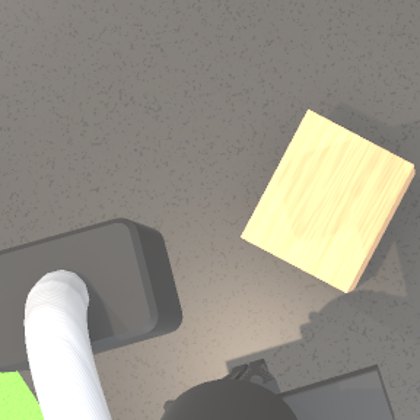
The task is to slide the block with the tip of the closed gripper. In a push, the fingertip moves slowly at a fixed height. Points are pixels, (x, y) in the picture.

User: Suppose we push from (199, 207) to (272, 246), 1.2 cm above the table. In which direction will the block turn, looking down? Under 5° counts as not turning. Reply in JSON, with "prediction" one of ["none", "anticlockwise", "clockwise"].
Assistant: {"prediction": "anticlockwise"}
